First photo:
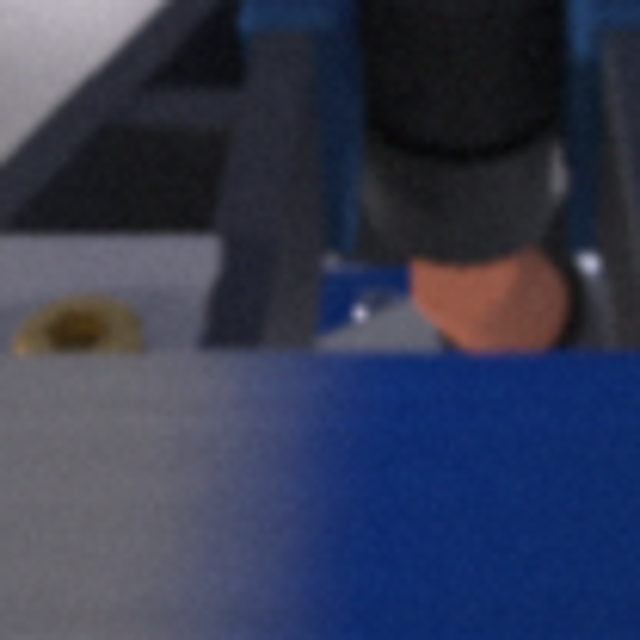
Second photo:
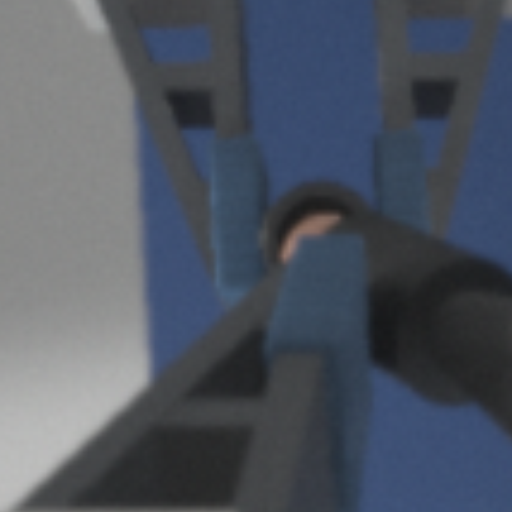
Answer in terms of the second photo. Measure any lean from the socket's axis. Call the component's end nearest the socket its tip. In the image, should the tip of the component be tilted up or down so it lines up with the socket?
down

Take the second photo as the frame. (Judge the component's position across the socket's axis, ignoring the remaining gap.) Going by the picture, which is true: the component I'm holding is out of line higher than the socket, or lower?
lower

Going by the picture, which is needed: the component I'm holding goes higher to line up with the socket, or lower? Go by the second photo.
higher

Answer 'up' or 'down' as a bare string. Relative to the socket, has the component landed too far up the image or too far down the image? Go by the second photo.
down

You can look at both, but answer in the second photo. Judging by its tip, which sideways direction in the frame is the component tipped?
Left

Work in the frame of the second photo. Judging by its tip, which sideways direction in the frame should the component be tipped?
Right

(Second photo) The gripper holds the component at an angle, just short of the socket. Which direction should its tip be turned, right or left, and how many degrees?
Right, 26 degrees
